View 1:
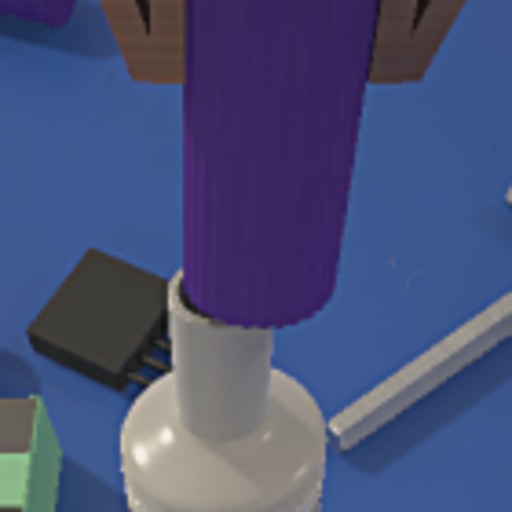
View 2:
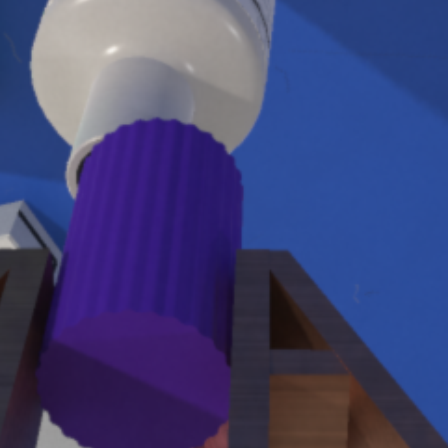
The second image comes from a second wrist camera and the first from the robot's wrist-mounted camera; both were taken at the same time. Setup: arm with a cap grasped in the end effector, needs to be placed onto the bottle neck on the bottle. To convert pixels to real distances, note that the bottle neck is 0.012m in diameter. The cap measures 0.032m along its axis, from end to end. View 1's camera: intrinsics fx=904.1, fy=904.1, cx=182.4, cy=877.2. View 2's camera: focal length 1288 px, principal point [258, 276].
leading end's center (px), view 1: [259, 279]
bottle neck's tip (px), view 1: [220, 288]
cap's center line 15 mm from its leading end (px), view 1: [271, 121]
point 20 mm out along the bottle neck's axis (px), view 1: [218, 78]
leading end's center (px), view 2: [162, 189]
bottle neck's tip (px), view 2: [122, 182]
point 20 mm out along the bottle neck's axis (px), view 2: [91, 307]
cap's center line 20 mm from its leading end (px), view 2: [146, 305]
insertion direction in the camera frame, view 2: [0.06, -0.64, 0.77]
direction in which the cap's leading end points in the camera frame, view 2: [0.01, -0.59, 0.81]
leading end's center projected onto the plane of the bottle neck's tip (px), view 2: [162, 184]
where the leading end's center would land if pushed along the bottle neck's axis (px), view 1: [259, 287]
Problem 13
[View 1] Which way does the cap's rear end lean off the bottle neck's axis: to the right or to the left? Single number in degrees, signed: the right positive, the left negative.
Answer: 2.9
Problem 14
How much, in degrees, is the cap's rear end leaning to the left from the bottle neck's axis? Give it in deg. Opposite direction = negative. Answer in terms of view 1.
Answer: -2.9
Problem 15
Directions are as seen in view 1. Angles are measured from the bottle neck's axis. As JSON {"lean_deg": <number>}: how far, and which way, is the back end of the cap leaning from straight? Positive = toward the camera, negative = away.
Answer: {"lean_deg": -3.7}
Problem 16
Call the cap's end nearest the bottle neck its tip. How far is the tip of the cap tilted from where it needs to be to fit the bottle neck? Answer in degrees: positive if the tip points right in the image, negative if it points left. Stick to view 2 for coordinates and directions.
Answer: -2.1°
